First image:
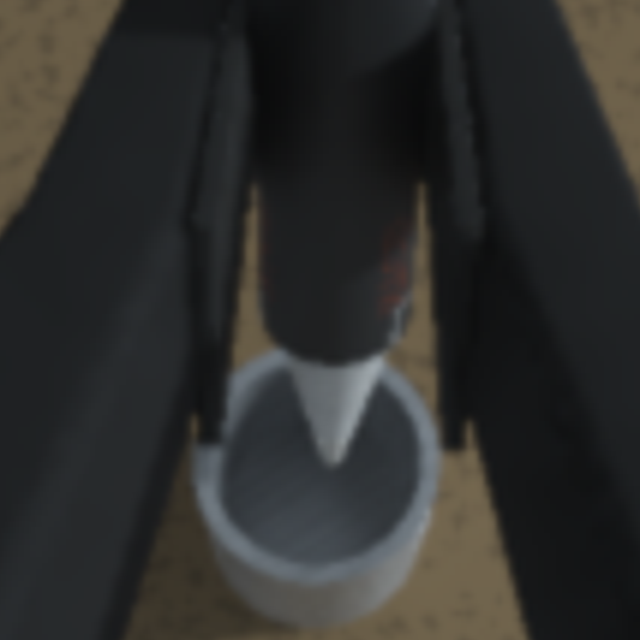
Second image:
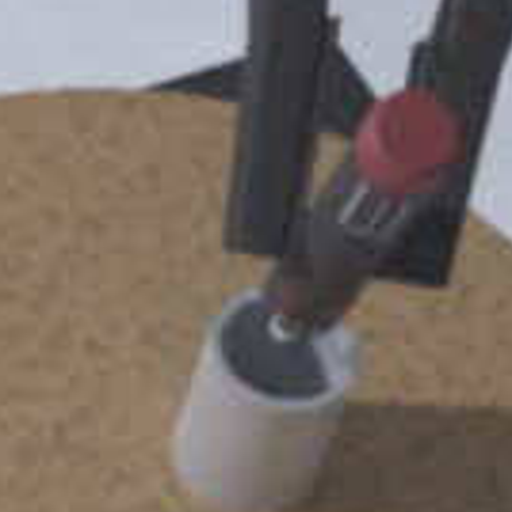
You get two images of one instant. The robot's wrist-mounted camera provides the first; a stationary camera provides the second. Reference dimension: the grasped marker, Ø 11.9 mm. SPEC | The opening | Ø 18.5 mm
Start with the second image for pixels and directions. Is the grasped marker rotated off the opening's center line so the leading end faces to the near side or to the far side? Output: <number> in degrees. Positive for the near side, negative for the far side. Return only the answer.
-21

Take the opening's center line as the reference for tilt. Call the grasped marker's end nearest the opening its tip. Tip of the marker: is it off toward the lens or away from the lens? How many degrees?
Away from the lens, 21°
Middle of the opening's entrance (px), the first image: (316, 459)
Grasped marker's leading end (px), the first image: (331, 459)
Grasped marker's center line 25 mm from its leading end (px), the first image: (336, 267)
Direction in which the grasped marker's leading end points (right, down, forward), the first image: [-0.04, 0.71, 0.71]
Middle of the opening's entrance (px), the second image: (283, 348)
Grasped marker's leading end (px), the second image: (278, 335)
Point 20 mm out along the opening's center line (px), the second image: (315, 262)
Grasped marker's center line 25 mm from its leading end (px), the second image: (311, 287)
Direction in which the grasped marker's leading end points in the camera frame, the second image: [-0.23, 0.35, 0.91]
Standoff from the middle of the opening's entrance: 2 mm
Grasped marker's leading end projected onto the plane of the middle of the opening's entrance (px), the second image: (275, 344)
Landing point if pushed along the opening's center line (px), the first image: (331, 464)

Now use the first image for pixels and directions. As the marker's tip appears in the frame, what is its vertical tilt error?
Tip tilted down

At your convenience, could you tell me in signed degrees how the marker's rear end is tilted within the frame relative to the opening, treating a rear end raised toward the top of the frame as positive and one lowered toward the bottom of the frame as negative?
+22°
